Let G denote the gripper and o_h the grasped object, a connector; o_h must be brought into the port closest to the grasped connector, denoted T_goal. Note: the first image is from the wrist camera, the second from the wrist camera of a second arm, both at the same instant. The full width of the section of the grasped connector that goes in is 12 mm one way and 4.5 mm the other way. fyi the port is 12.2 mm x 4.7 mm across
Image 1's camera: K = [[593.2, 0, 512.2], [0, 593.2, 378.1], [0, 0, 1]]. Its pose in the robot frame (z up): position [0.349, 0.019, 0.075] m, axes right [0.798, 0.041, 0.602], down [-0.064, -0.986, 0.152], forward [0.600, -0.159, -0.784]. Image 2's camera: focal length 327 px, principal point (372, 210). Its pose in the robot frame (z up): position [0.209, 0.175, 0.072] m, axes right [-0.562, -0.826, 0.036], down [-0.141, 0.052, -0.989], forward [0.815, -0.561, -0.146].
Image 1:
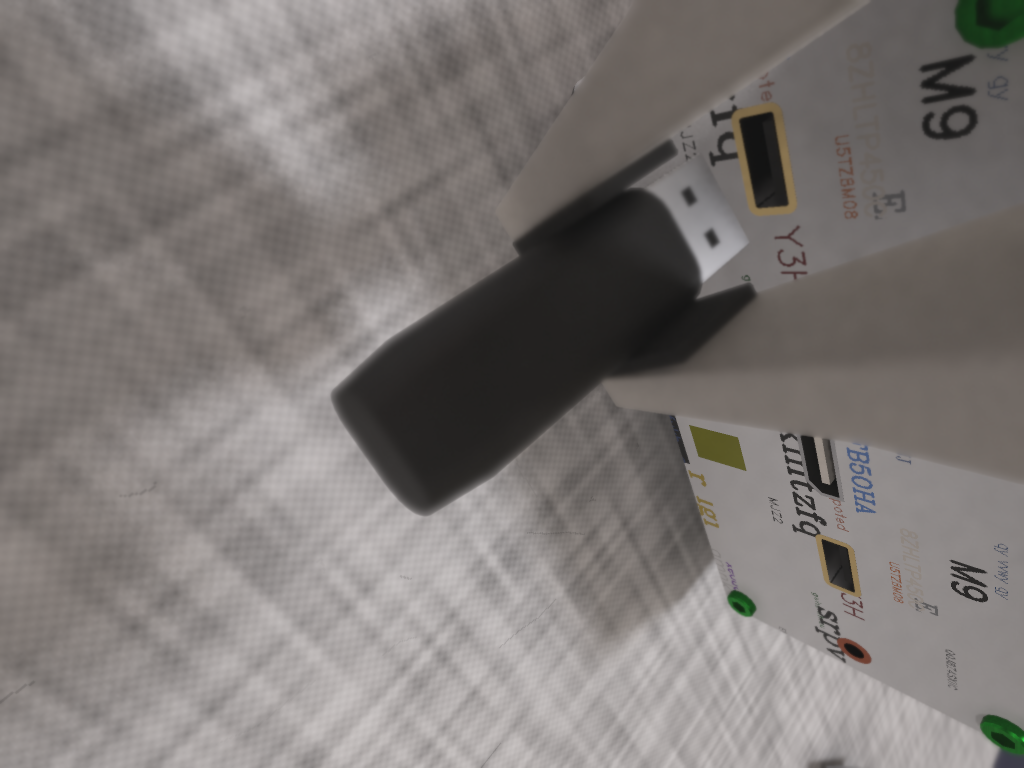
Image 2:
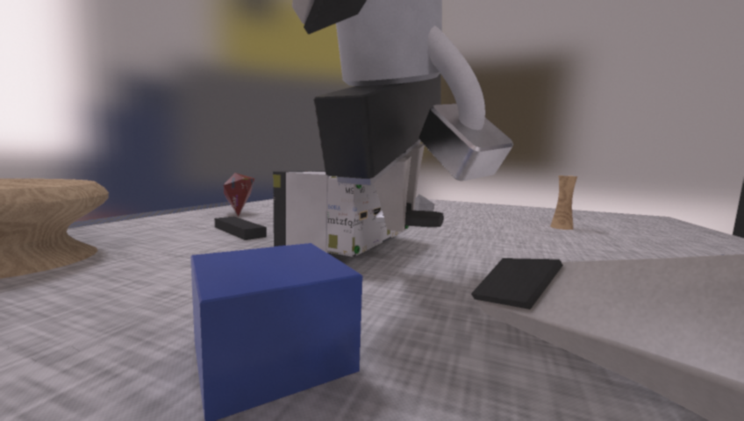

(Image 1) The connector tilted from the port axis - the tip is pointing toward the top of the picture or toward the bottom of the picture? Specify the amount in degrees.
0°
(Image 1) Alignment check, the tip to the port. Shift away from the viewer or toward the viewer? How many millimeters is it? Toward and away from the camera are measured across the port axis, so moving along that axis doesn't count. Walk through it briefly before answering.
Image 1: tip at (711, 205), port at (764, 162)
Image 2: tip at (378, 216), port at (363, 215)
Let g be the gap along the axis, d the offset away from image 1's camera, and s the offset downward in image 1
s ≈ 0.3 mm
In image 1 it looks 7.0 mm out along the axis: 0.57 g + 0.82 d = 7.0
In image 2 it looks 11.7 mm out along the axis: 0.9 g + 0.27 d + 0.35 s = 11.7
Solving: g = 13.0 mm, d = -0.5 mm
=> away, 0.5 mm
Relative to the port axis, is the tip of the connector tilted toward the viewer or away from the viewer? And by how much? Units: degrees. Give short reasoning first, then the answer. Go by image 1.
If it were straight, the connector would be seen about 40° from end-on
It's seen about 37° from end-on
Its tail end leans 40 - 37 = 3° toward the viewer, so its tip points away from the viewer
=> away, 3°
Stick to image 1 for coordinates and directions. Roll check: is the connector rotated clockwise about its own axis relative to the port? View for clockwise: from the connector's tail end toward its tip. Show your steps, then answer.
Across its tip, its midline runs from (687, 160) to (735, 249)
Matched to the port, that would run from (701, 155) to (721, 252)
So it's rolled about 19° anticlockwise
=> no
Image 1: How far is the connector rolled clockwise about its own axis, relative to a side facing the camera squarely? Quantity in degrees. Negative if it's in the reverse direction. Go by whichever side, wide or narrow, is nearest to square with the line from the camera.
9
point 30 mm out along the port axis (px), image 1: (617, 272)
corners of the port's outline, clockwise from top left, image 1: (738, 118), (773, 110), (789, 205), (756, 208)
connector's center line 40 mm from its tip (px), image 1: (467, 388)
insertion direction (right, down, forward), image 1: [0.71, -0.55, 0.44]
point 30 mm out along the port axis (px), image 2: (399, 219)
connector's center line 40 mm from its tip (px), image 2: (428, 219)
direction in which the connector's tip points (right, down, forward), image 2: [-0.89, -0.05, 0.45]
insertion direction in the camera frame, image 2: [-0.90, -0.09, 0.42]
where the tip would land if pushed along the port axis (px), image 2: (363, 214)
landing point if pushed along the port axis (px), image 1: (769, 162)
